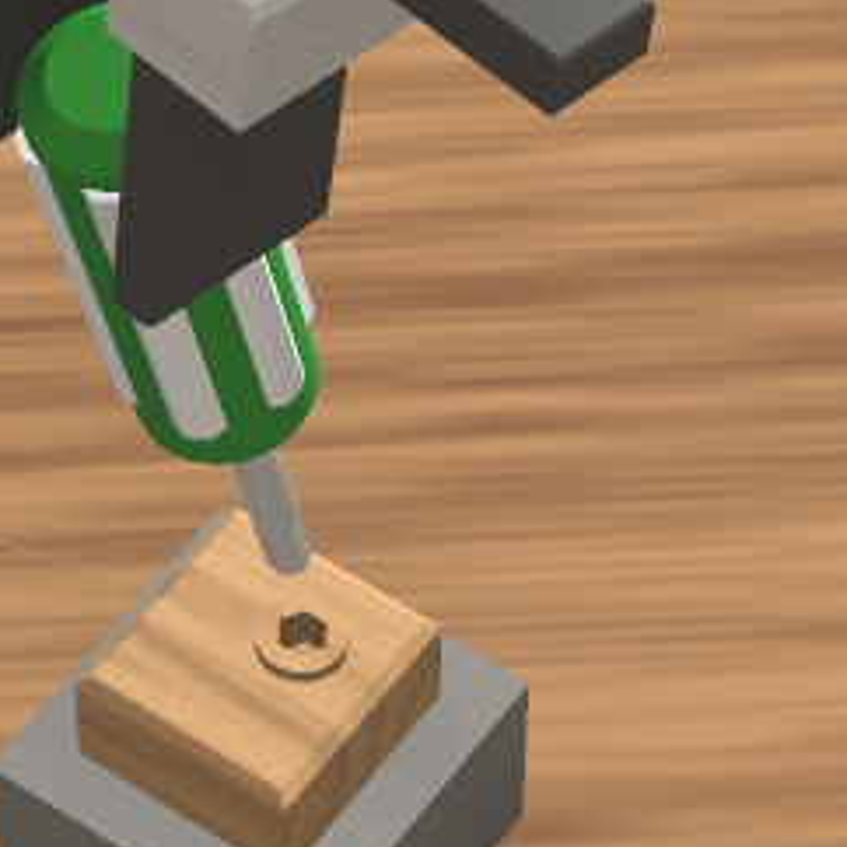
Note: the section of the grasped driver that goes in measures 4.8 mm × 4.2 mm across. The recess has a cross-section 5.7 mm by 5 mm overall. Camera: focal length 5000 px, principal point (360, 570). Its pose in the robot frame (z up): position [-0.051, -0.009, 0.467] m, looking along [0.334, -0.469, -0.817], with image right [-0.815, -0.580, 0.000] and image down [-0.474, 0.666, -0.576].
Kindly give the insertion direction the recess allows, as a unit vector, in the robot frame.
[0.00, 0.00, -1.00]

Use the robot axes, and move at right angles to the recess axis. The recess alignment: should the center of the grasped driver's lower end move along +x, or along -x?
-x

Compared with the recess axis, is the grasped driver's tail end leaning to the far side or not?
No

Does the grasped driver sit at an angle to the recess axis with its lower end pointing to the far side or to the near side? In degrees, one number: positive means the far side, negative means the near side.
8

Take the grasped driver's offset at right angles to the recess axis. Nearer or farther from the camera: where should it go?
nearer

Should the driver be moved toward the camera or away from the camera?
toward the camera

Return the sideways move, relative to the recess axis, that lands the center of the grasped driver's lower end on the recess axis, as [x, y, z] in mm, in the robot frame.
[-1.3, 0.0, 0.0]

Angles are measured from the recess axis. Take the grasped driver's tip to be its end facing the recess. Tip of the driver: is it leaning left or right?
Right.

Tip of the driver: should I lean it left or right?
Left.

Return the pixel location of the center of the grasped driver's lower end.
(290, 557)

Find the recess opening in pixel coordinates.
(302, 633)

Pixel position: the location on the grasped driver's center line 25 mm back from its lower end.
(248, 441)

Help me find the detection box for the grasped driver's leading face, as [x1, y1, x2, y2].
[268, 537, 312, 577]

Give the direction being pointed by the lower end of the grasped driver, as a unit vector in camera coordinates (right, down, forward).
[0.15, 0.45, 0.88]

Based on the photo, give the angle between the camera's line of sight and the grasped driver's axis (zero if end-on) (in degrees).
29 degrees

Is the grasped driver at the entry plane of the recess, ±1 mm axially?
No

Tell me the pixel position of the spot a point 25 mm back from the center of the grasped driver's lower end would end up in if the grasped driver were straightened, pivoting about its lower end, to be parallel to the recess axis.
(287, 408)

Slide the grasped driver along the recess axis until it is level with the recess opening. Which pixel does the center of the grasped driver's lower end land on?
(291, 627)

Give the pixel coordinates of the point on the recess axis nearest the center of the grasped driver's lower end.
(301, 563)
